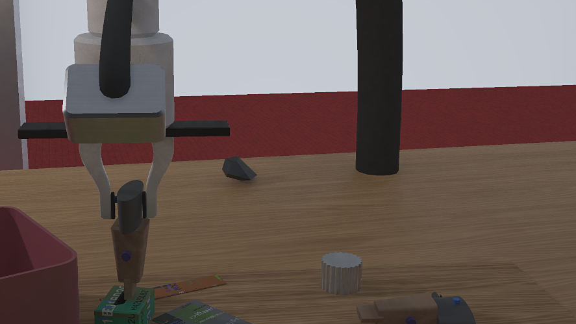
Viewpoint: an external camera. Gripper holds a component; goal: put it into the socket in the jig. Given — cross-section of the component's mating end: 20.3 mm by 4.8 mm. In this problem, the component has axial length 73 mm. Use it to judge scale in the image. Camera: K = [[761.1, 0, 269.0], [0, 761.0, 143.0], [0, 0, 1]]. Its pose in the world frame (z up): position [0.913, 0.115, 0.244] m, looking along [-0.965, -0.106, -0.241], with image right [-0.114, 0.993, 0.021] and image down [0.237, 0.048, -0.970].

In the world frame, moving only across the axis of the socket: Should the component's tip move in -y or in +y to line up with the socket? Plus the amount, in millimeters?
-y, 5.3 mm
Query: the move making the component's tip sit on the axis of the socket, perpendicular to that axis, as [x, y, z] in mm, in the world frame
[0.8, -5.3, 0.0]
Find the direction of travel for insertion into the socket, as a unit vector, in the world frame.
[0.00, 0.00, -1.00]
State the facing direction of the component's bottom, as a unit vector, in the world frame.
[-0.02, -0.03, -1.00]
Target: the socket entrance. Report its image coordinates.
[122, 298]
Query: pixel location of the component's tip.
[130, 293]
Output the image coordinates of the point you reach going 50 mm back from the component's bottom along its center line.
[130, 223]
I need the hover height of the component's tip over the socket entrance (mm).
3.4 mm
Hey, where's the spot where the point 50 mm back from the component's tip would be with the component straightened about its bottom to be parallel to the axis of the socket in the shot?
[129, 222]
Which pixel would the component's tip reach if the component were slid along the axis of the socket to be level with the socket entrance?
[131, 298]
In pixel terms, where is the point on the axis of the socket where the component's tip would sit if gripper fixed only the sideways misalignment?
[122, 293]
